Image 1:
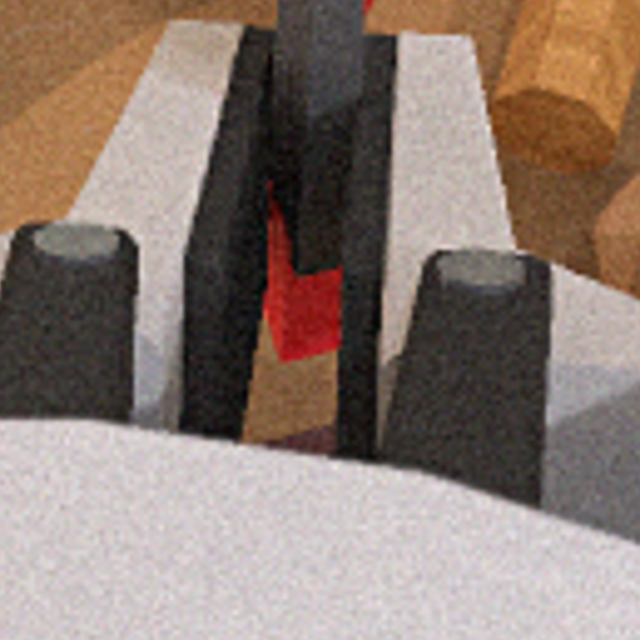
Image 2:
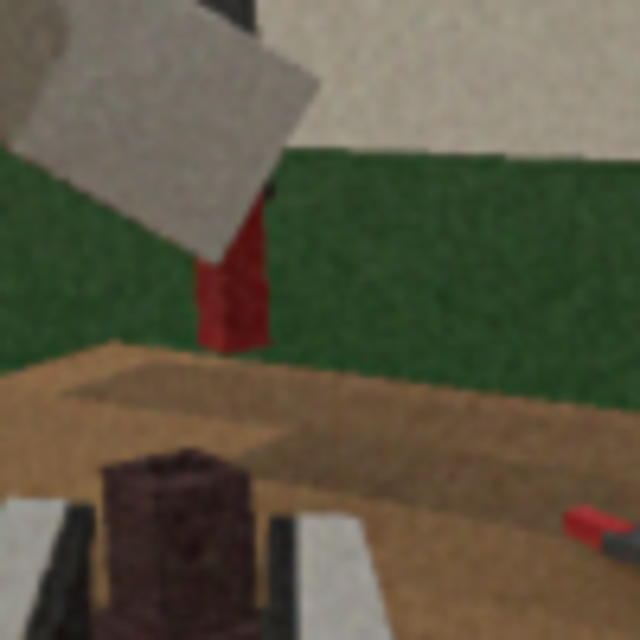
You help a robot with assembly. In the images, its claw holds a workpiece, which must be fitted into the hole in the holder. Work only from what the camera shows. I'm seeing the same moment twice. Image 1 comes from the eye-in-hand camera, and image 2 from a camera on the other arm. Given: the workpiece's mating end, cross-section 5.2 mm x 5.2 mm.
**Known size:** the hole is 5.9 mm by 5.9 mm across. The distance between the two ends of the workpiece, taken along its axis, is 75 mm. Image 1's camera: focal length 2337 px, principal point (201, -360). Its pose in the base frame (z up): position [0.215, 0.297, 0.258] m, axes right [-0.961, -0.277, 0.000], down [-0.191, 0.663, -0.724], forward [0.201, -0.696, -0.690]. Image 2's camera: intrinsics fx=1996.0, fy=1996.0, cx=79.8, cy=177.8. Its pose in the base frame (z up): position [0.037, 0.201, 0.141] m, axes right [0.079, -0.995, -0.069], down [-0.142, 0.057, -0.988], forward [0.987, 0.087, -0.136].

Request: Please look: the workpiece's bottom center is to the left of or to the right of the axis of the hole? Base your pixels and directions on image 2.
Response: right
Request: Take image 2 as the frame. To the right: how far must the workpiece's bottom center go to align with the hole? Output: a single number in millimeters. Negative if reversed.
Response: -6.7
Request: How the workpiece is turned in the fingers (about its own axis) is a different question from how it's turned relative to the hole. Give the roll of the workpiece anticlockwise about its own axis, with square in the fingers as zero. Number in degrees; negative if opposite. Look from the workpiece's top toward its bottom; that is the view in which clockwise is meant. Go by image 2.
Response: 21.2
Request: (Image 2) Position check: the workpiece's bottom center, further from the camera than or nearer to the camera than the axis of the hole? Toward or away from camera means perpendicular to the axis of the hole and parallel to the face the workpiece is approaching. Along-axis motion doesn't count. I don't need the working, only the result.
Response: further
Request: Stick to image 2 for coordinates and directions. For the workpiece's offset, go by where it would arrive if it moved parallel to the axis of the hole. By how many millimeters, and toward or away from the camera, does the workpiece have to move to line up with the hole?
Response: 4.6 mm toward the camera.
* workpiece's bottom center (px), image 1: (304, 327)
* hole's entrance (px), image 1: (339, 489)
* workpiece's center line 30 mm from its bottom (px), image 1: (317, 96)
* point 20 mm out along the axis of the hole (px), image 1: (350, 356)
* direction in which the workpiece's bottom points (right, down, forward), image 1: [0.00, 0.72, 0.69]
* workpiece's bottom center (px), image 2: (234, 346)
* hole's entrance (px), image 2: (174, 466)
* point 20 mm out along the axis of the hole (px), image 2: (162, 268)
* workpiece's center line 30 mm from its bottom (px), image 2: (217, 49)
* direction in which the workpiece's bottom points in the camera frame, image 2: [0.07, 0.99, 0.14]
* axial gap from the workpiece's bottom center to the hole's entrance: 10.8 mm
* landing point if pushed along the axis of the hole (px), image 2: (240, 450)
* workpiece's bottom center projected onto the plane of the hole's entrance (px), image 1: (300, 398)
